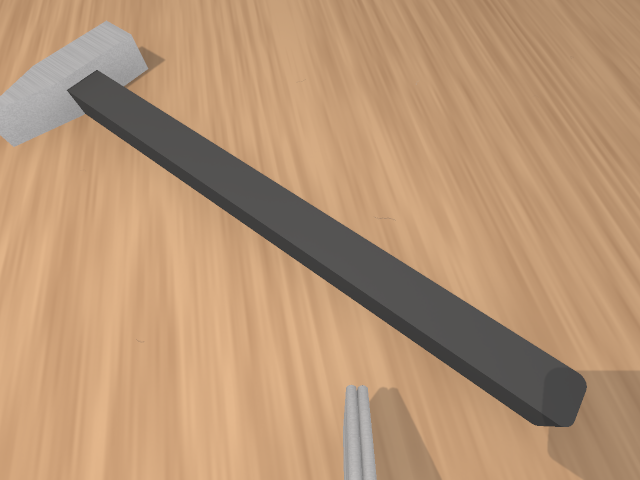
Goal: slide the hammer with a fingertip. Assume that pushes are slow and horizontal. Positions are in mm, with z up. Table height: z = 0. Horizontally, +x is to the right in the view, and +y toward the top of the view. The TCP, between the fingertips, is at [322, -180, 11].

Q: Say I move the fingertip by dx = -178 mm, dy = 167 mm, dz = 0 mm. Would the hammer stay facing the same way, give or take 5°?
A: No.
